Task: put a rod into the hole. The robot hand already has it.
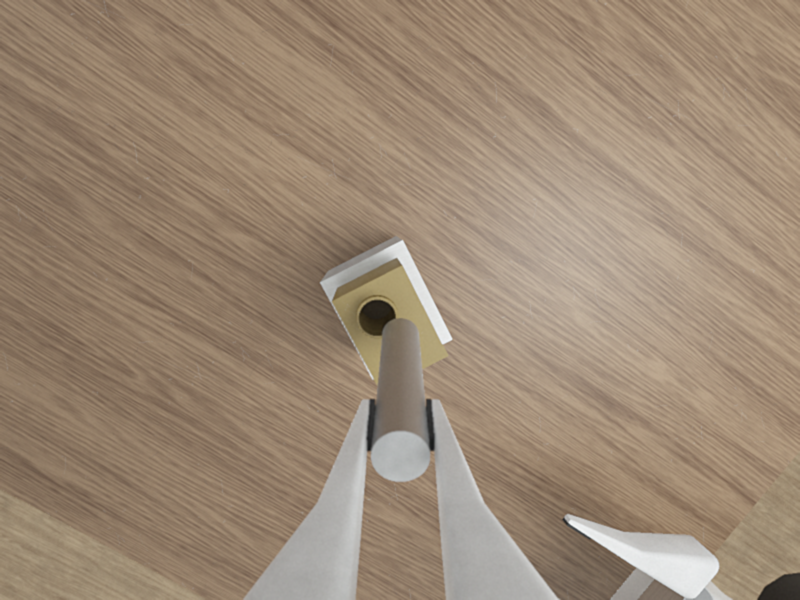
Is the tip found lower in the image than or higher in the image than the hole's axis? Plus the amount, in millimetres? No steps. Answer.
lower, 5 mm

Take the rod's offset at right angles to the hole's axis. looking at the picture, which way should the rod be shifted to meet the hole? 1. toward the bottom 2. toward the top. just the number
2

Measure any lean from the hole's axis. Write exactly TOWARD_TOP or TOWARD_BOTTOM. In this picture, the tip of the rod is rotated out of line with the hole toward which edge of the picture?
TOWARD_TOP

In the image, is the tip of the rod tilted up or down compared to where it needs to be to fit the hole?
up

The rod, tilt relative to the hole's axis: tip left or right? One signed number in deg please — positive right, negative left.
+4

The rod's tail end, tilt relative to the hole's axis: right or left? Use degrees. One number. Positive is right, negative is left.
-4
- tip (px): [400, 335]
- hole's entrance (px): [377, 317]
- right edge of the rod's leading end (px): [419, 335]
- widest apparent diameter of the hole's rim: 38 px
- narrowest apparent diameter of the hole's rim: 37 px
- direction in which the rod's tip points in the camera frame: [0.00, -0.31, 0.95]

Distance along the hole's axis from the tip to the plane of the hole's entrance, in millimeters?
Unclear from nearly end-on: probably 0 to 24 mm. A look from the side would help.
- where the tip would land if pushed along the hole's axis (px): [398, 327]
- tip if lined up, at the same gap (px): [378, 324]
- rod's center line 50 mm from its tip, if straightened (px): [409, 368]
